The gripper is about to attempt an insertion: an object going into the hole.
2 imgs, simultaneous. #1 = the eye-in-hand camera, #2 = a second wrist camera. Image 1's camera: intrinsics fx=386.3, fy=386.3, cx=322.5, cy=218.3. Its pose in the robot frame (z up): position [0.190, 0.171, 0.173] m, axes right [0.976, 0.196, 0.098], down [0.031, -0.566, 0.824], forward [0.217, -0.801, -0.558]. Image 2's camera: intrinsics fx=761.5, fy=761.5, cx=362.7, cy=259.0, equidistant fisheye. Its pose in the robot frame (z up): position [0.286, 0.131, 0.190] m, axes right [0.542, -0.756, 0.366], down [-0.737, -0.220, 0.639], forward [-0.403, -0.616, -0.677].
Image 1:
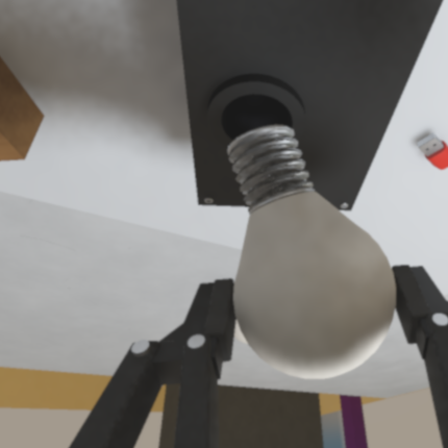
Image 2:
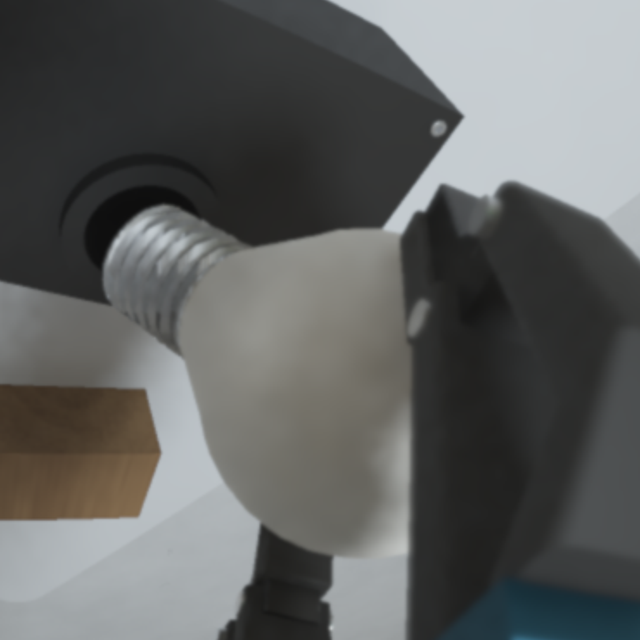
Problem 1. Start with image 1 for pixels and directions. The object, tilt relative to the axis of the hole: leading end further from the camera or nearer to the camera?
nearer
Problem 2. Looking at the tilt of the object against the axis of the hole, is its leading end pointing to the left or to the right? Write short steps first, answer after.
Leading end at [260, 140]
50 mm back along its center line: [306, 269]
If it were straight, that would be at [261, 260]
The difference has a component of 48.8 px to the right
At about 3.09 px/mm, that's 48.8 / 3.09 = 15.8 mm
Its rear end leans asin(15.8 / 50) = 18° that way, so its leading end points to the left
Answer: left
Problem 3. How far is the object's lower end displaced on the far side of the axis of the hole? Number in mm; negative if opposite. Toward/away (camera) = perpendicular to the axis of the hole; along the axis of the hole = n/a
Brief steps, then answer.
Image 1: leading end at [260, 140], hole at [257, 123]
Image 2: leading end at [149, 260], hole at [143, 235]
Let g be the gap along the axis, d the offset away from image 1's camera, and s the offset to the right in image 1
s ≈ 0.9 mm
In image 1 it looks 6.2 mm out along the axis: 0.67 g + 0.75 d = 6.2
In image 2 it looks 0.1 mm across the axis (right is positive): 0.85 d + 0.52 s = 0.1
Solving: g = 9.7 mm, d = -0.4 mm
Answer: -0.4
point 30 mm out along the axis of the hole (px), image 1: [257, 183]
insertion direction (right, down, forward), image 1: [-0.10, -0.82, 0.56]
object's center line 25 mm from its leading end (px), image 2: [228, 310]
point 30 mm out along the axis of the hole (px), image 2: [167, 330]
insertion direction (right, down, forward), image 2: [-0.37, -0.64, 0.68]
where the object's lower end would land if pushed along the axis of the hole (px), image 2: [142, 231]
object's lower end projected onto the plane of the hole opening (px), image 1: [259, 122]
